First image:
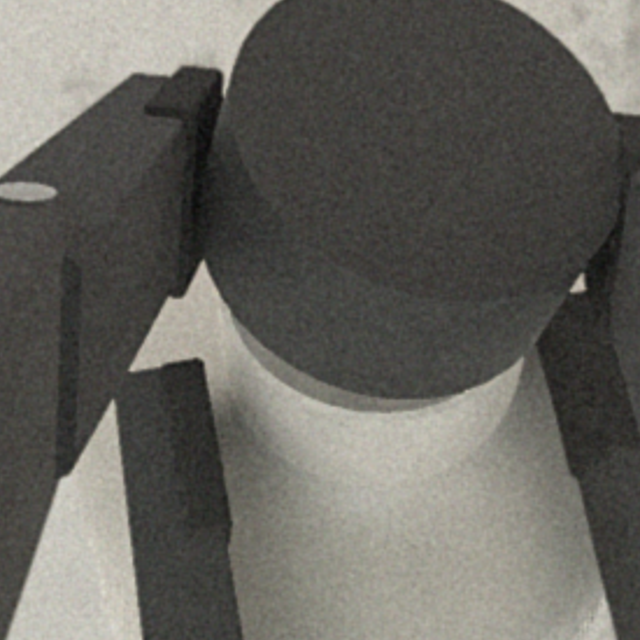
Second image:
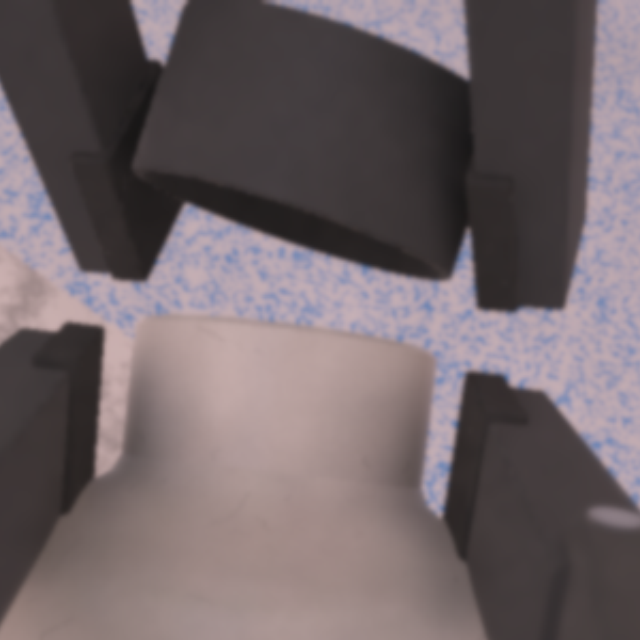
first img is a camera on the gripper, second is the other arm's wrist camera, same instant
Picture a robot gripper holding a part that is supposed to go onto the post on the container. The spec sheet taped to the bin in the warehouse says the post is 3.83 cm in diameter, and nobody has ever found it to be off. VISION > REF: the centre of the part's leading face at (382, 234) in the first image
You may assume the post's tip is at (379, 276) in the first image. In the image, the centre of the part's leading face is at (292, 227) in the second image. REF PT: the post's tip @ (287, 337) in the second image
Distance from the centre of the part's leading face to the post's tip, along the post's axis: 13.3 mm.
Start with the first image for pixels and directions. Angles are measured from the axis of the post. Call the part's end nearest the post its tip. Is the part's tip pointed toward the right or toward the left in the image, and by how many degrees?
Toward the left, 12°

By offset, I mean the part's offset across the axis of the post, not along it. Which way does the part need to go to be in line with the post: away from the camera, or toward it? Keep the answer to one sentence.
It needs to go away from the camera.

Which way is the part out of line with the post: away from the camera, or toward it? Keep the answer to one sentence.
It is out of line toward the camera.

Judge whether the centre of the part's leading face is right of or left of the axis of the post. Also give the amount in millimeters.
0 mm
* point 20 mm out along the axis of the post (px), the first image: (388, 174)
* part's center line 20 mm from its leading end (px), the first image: (433, 125)
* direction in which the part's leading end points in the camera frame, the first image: [-0.29, 0.54, 0.79]
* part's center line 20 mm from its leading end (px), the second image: (343, 70)
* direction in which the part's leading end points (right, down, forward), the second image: [-0.31, 0.95, 0.08]
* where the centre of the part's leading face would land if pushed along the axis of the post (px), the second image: (280, 334)
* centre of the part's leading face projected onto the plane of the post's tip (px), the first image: (377, 298)

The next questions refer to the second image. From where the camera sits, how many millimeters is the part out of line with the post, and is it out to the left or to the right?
1 mm, to the left

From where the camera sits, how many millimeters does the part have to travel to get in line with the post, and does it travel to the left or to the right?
1 mm, to the right
